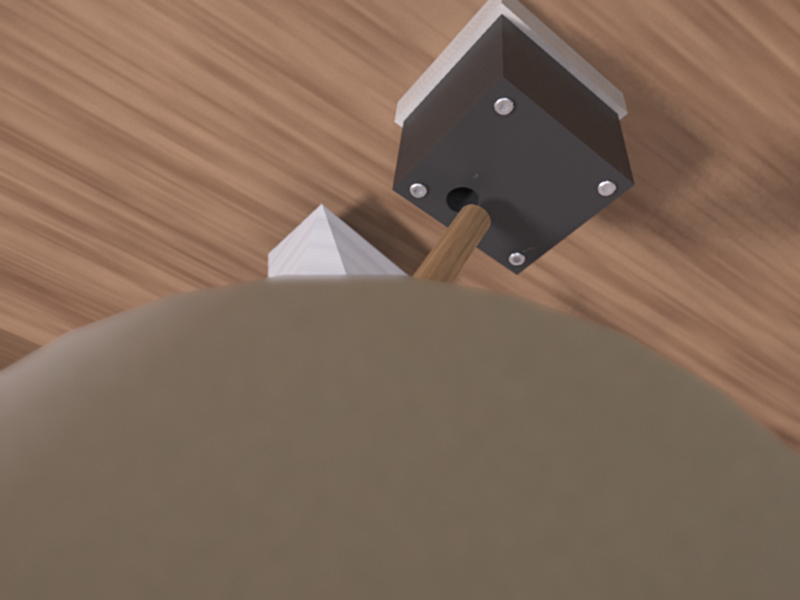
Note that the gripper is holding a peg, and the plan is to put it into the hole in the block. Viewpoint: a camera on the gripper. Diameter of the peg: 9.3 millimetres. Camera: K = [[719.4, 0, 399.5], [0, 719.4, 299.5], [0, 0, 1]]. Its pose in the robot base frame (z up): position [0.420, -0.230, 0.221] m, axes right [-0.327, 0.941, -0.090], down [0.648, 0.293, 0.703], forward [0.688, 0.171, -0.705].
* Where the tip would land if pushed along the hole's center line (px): [476, 201]
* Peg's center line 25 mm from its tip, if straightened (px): [474, 277]
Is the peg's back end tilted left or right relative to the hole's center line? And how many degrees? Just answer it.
Left, 21°
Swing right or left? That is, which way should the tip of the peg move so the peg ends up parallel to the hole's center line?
Left
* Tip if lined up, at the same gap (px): [461, 217]
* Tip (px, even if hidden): [476, 217]
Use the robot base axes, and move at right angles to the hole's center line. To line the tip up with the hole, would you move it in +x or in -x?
+x
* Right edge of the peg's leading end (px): [489, 220]
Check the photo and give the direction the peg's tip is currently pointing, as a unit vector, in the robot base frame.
[-0.10, 0.35, -0.93]
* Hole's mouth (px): [462, 201]
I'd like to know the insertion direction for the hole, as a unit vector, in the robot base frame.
[0.00, 0.00, -1.00]
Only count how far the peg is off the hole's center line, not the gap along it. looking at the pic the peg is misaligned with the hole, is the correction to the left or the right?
to the left
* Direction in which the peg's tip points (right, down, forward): [0.45, -0.62, 0.65]
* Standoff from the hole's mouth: 7.6 mm
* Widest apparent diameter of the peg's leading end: 28 px
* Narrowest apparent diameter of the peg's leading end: 21 px
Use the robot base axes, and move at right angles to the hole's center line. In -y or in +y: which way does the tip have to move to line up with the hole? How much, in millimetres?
-y, 3.7 mm
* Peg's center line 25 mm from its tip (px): [439, 269]
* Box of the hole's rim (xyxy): [446, 187, 479, 214]
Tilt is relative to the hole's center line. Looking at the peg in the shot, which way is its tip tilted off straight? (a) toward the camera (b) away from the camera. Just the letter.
b
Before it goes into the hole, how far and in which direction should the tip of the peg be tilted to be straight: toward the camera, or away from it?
2° toward the camera
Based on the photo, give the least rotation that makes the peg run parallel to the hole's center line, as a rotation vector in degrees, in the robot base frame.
[-21, -6, 0]
